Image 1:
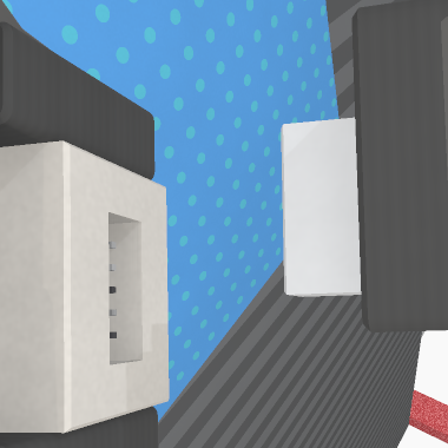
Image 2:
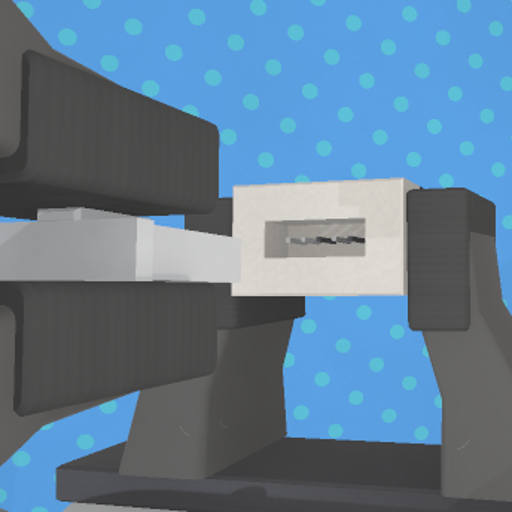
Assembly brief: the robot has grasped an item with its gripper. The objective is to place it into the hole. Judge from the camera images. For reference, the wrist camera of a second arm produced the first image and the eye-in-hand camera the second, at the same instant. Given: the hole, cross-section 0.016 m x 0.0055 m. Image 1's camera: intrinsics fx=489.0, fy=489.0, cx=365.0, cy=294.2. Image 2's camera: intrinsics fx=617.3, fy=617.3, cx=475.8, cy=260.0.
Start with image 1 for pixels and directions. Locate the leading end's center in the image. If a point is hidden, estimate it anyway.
[290, 214]
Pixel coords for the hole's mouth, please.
[126, 289]
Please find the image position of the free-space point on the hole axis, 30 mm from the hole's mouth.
[397, 276]
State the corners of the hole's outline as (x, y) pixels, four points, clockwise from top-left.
[108, 211], [141, 221], [142, 360], [109, 365]
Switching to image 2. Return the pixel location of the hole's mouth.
[313, 238]
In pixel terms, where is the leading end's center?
[182, 261]
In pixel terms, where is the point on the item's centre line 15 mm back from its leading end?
[72, 252]
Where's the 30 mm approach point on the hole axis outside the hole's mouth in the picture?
[170, 214]
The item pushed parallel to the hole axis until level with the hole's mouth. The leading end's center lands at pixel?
[276, 267]
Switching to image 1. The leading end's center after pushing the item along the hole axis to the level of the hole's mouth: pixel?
[98, 228]
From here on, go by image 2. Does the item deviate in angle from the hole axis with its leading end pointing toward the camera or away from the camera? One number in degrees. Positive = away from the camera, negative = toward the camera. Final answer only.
0
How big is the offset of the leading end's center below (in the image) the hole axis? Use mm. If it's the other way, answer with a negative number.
5
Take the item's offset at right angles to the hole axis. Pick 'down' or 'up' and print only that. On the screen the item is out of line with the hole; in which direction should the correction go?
up
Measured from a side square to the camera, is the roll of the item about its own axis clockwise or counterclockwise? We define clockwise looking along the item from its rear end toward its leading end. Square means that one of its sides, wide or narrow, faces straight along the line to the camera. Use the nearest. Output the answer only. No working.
counterclockwise
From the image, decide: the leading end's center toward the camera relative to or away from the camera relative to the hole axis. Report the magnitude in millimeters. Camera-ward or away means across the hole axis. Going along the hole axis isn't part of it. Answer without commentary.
away, 5 mm
